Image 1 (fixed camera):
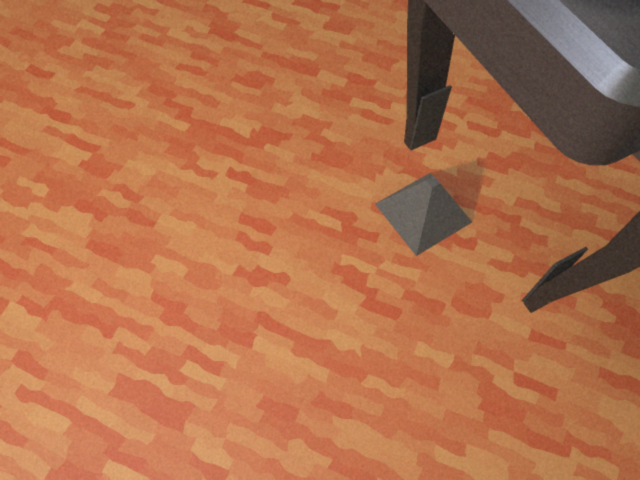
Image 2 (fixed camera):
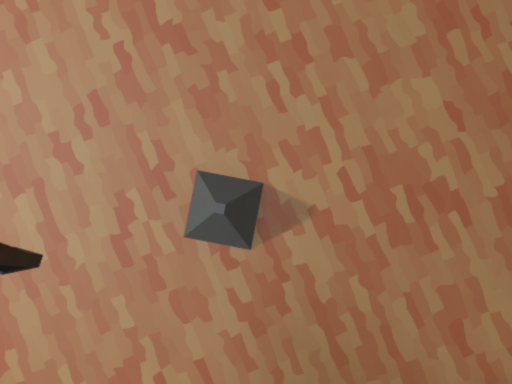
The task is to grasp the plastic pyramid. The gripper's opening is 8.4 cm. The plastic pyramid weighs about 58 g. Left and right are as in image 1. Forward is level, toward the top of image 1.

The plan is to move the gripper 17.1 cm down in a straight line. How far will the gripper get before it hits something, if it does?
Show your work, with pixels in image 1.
Path of the gripper's tip: (475, 213) to (415, 334)
Height above the table: 19.7 cm to 2.6 cm
Nothing is in the way.
Answer: All the way
